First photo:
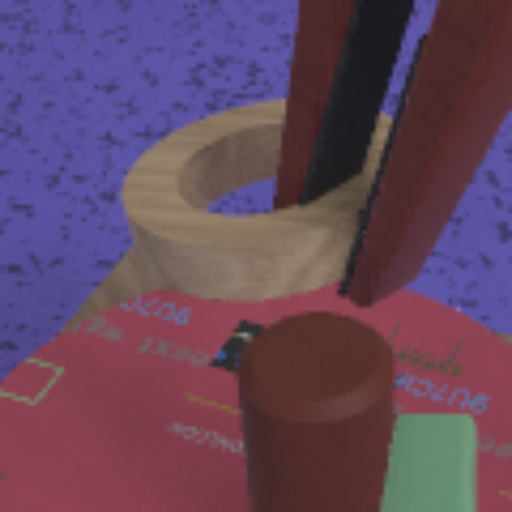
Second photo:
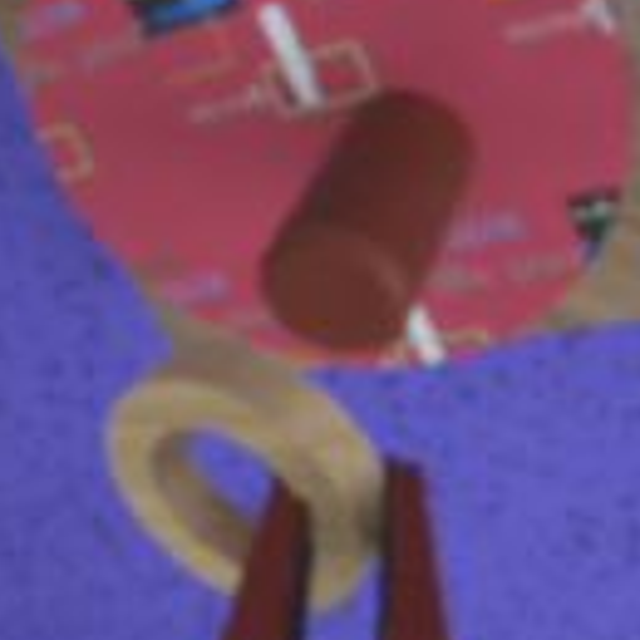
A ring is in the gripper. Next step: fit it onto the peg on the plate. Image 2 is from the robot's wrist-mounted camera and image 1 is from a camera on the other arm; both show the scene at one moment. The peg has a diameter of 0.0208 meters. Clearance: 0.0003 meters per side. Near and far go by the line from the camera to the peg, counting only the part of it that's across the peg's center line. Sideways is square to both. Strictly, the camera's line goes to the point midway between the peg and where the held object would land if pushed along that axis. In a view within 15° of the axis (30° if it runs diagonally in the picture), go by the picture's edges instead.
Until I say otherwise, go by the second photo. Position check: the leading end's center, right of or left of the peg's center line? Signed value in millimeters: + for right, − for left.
+1.6
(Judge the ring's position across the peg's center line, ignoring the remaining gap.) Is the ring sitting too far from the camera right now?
Yes
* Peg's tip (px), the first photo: (315, 355)
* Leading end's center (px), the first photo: (278, 221)
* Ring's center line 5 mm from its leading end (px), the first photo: (270, 185)
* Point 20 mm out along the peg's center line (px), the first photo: (308, 238)
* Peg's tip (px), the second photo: (329, 301)
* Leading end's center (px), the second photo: (263, 460)
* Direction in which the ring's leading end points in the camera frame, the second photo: [0.42, -0.63, 0.66]
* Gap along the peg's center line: 25.2 mm
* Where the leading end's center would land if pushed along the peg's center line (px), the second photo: (329, 328)
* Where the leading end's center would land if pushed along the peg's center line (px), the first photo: (288, 371)
